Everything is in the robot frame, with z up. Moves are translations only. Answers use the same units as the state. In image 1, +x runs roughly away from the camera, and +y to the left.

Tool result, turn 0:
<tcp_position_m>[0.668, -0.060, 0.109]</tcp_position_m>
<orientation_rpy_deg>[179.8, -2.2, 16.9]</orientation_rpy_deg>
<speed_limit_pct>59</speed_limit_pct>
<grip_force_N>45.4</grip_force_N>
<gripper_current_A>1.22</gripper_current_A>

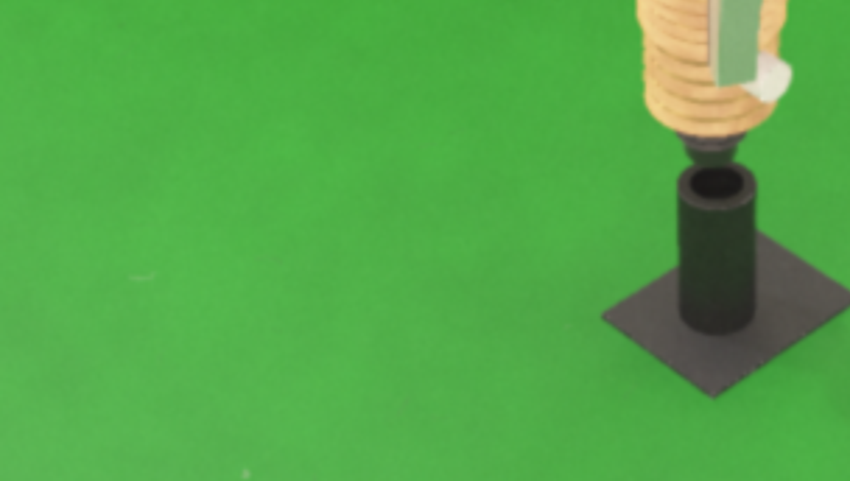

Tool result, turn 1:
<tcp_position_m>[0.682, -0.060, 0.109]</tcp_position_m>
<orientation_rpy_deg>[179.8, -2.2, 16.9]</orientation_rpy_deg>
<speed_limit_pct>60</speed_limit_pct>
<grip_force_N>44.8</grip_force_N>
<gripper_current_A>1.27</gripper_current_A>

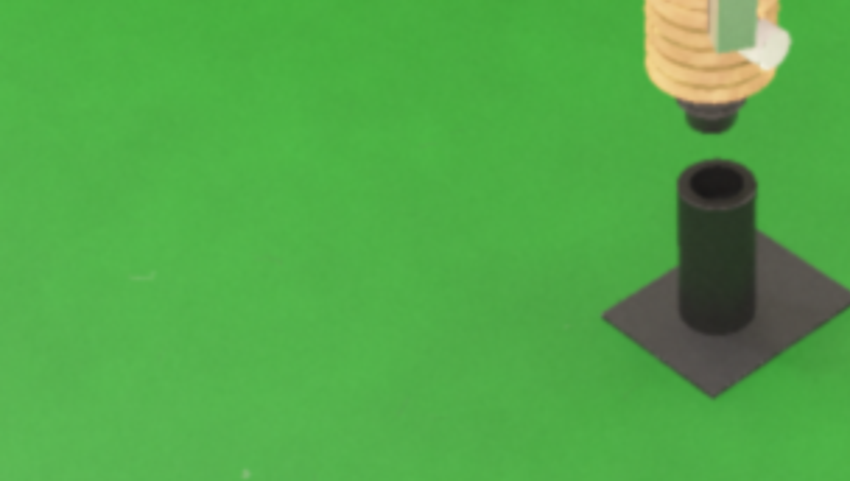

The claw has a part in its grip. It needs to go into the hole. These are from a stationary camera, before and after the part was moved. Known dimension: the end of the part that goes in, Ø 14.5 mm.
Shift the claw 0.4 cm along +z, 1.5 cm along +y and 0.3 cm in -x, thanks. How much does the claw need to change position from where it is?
[-0.003, 0.015, 0.004]
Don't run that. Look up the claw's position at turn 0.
[0.668, -0.060, 0.109]
